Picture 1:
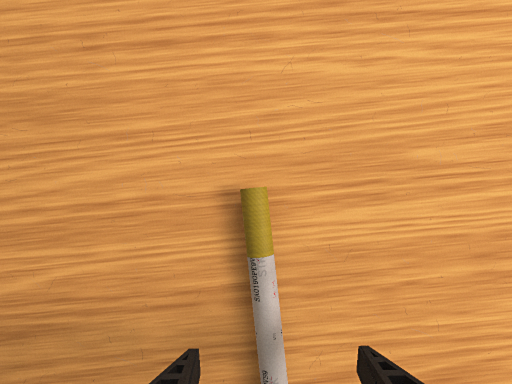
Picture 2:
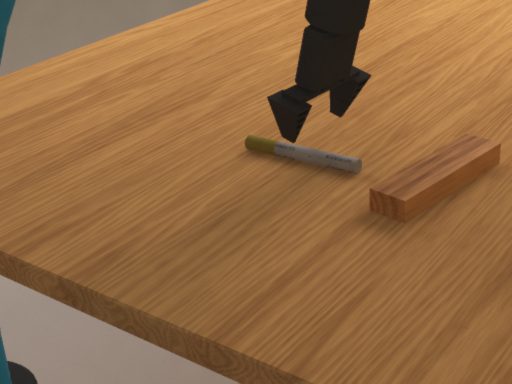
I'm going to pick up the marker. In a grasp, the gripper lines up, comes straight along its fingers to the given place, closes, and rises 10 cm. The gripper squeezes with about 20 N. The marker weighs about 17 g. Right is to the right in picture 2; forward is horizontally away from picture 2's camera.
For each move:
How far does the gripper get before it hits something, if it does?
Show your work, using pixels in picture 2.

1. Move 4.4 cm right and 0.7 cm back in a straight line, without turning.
Path of the gripper's tip: [313, 126] to [355, 126]
Height above the table: 4.1 cm to 4.1 cm
Nothing is in the way.
Answer: All the way
